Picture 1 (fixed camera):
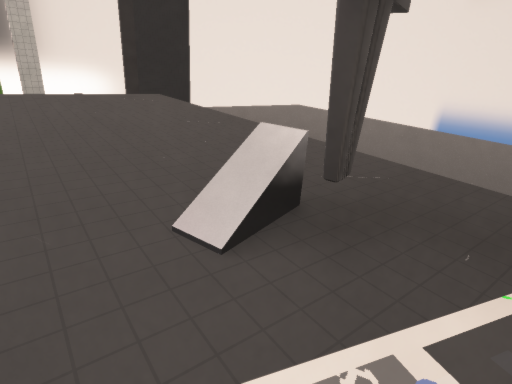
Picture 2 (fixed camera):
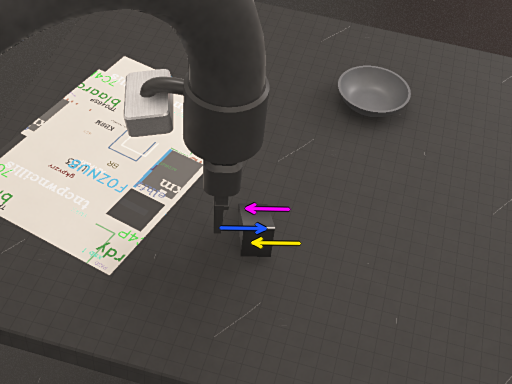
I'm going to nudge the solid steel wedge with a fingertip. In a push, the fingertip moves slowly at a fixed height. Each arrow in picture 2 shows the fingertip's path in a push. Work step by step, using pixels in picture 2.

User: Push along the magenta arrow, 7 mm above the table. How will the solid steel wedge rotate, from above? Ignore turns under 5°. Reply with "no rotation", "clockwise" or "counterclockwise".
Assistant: Center of mass: (255, 228)
Path: (288, 209) to (246, 208)
Looking along the push, its line passes 36 mm right of the center of mass.
Pushing on the right turns it counterclockwise.
Answer: counterclockwise
